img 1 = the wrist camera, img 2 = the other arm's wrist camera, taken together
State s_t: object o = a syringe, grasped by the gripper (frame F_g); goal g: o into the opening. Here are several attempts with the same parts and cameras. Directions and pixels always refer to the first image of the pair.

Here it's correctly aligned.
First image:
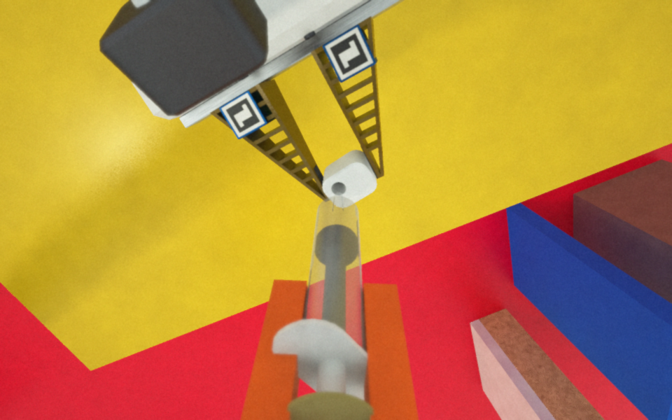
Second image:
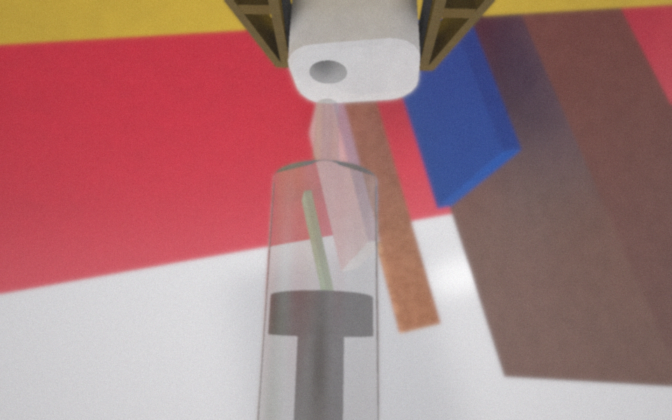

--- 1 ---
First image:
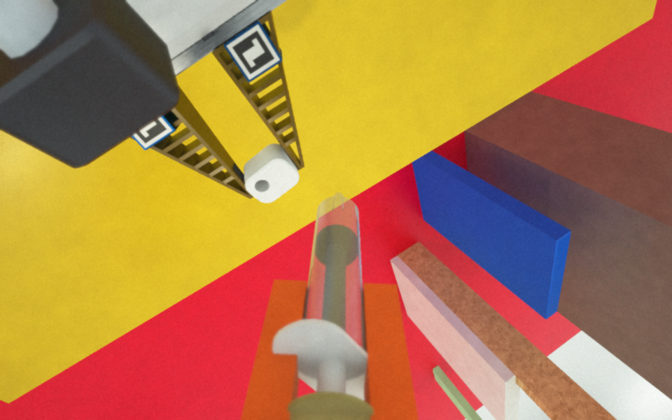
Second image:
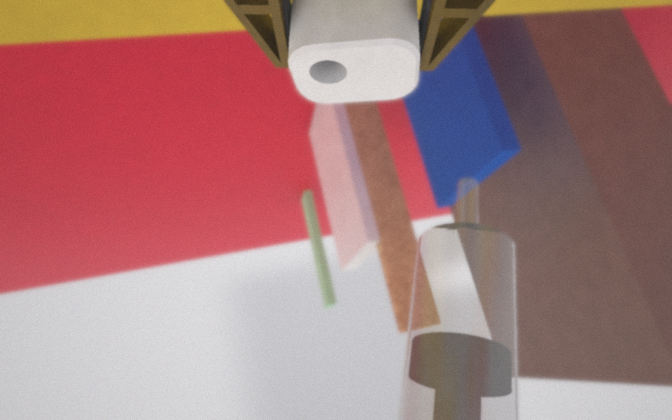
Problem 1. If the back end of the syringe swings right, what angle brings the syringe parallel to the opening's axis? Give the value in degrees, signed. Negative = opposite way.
+14
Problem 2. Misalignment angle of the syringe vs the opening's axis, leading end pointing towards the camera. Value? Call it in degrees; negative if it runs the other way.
-10
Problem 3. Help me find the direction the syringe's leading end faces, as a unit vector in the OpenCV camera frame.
[0.03, -0.54, 0.84]

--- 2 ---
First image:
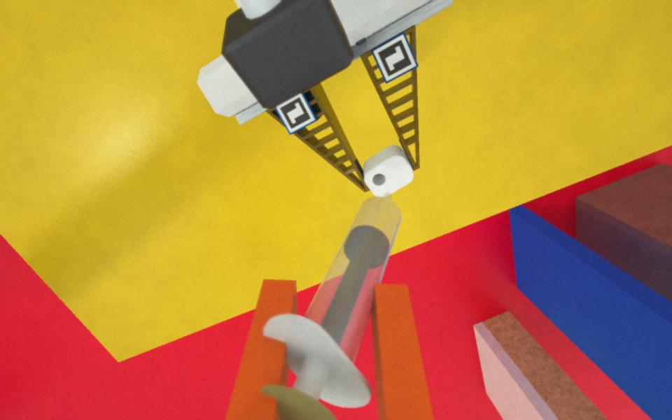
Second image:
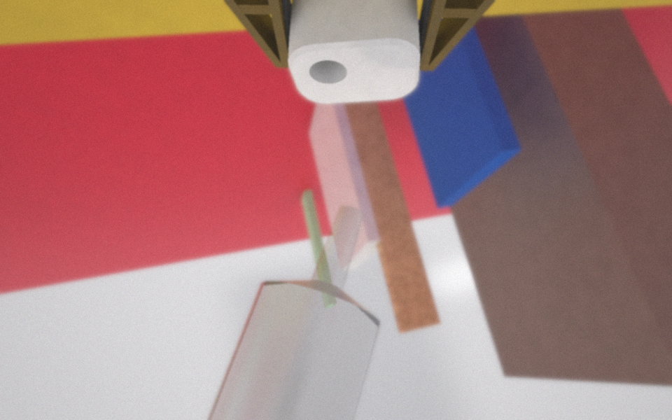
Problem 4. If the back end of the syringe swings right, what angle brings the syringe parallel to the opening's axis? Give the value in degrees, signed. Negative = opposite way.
+18
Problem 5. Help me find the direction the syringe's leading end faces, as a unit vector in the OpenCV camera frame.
[0.33, -0.54, 0.77]

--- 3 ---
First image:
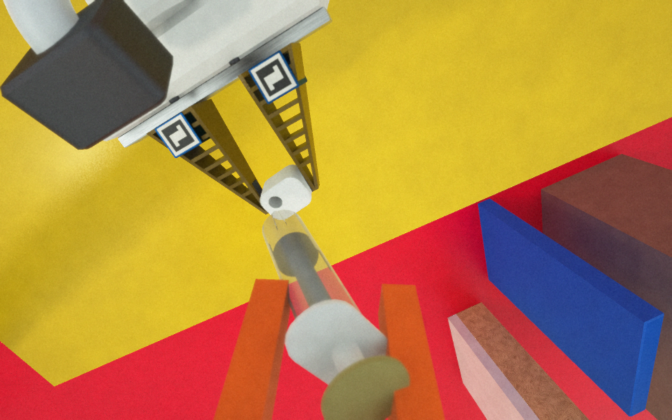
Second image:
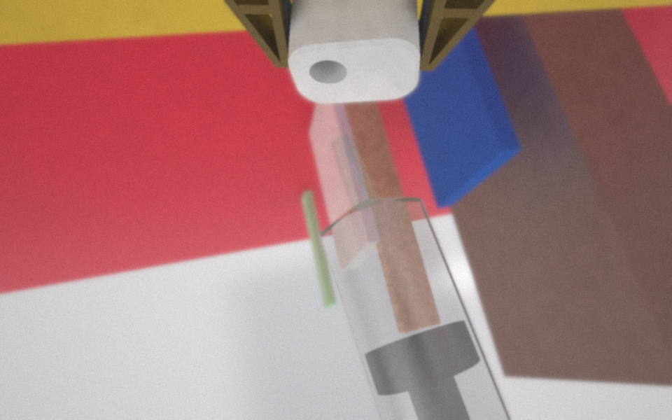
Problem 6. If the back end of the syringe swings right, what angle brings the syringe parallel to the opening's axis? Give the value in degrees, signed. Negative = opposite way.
-16
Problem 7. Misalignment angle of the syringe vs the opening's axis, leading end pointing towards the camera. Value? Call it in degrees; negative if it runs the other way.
-12
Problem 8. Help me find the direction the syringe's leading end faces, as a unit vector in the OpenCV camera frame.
[-0.33, -0.39, 0.86]
